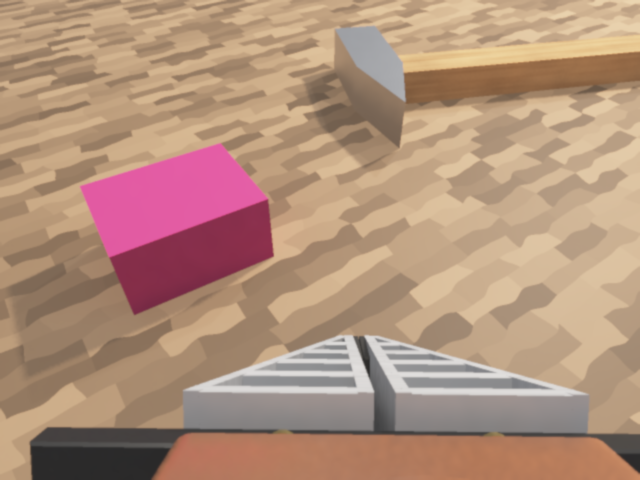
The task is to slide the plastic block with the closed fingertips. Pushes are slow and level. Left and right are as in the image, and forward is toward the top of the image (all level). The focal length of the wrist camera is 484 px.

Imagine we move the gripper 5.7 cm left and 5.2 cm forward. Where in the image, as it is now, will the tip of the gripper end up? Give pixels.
(205, 241)

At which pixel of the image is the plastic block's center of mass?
(180, 222)

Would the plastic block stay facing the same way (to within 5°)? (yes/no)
yes

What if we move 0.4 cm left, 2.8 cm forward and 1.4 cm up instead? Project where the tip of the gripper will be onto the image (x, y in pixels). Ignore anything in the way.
(343, 260)

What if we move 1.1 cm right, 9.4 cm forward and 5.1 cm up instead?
(378, 68)

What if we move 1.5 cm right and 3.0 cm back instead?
(420, 447)
